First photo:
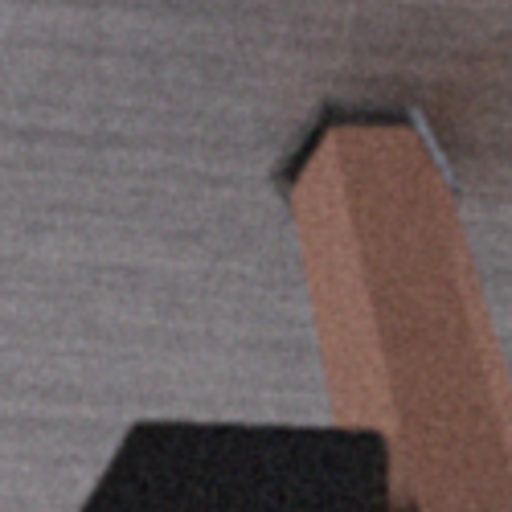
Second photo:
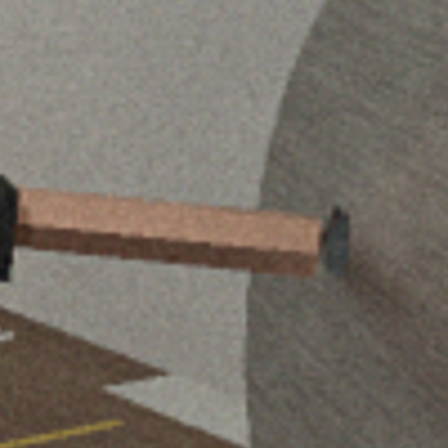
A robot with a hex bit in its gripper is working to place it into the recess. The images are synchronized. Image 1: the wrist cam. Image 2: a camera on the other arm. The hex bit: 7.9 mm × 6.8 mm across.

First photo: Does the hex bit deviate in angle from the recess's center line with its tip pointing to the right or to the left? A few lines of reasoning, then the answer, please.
Tip at [370, 188]
30 mm back along its center line: [439, 463]
If it were straight, that would be at [291, 457]
The difference has a component of 144.0 px to the right
At about 24.55 px/mm, that's 144.0 / 24.55 = 5.9 mm
Its back end leans asin(5.9 / 30) = 11° that way, so its tip points to the left
Final answer: Left
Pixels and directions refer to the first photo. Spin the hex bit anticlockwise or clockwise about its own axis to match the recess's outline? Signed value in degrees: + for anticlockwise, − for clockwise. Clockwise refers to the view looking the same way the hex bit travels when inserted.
-2
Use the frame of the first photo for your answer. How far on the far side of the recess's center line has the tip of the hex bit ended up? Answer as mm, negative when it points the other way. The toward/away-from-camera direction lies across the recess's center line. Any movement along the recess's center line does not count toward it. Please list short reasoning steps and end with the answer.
The first photo: tip at [370, 188], recess at [364, 181]
The second photo: tip at [317, 247], recess at [336, 244]
Let g be the gap along the axis, d the offset away from the first photo's camera, and s the offset to the right in the first photo
s ≈ 0.4 mm
In the first photo it looks 0.2 mm out along the axis: 0.38 g + 0.92 d = 0.2
In the second photo it looks 2.1 mm out along the axis: 0.94 g - 0.16 d + 0.3 s = 2.1
Solving: g = 2.0 mm, d = -0.6 mm
Final answer: -0.6
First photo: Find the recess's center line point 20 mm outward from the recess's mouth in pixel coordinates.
[315, 346]
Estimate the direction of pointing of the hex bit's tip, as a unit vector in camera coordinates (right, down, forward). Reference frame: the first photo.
[-0.22, -0.44, 0.87]
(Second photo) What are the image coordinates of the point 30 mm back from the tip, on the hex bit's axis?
[61, 221]
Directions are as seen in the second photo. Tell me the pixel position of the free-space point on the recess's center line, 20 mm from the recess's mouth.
[169, 236]
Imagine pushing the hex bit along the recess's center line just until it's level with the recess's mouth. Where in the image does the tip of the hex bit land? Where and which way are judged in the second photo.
[334, 247]
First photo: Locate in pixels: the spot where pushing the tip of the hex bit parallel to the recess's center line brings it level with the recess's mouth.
[374, 173]
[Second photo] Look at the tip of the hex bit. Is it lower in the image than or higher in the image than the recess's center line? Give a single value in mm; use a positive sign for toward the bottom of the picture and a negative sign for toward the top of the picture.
0.4
